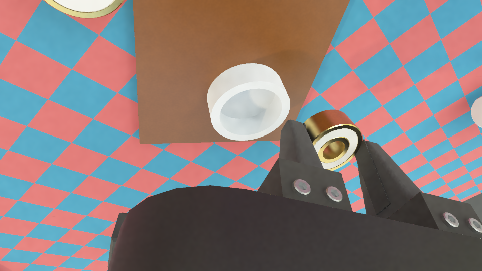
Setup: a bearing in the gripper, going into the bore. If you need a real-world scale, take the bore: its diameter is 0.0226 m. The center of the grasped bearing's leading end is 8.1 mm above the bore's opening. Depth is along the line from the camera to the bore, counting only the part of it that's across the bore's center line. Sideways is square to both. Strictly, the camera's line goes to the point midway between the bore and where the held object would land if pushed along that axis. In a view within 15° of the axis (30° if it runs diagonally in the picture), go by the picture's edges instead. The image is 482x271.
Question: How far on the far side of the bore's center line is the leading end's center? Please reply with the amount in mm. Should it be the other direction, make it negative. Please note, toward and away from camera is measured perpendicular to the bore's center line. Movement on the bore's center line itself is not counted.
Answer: 17
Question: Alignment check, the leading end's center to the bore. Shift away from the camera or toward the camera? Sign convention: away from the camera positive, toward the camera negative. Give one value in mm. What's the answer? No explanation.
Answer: -17
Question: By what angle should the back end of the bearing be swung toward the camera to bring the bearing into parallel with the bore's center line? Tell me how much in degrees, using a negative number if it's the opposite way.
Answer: -6
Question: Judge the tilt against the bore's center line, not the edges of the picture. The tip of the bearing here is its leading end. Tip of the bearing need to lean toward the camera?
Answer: Yes
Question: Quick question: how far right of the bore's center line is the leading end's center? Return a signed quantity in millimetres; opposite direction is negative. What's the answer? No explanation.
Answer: 20
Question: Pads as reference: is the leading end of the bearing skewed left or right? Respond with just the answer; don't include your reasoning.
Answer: left
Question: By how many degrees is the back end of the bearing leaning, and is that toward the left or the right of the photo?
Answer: 7°, toward the right.
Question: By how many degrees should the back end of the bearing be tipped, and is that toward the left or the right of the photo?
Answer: 7°, toward the left.
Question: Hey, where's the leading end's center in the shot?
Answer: (321, 134)
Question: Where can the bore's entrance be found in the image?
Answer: (251, 113)
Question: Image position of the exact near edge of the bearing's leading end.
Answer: (315, 114)
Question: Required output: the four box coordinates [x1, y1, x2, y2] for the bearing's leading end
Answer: [294, 109, 349, 157]
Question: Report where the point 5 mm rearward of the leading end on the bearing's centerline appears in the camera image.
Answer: (328, 143)
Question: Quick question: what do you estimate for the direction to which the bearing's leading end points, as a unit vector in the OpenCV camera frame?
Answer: [-0.28, -0.62, 0.74]
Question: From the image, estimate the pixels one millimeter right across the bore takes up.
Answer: 2.8
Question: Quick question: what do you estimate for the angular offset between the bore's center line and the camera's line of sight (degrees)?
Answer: 47
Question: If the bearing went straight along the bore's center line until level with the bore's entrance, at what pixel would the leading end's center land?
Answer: (314, 119)
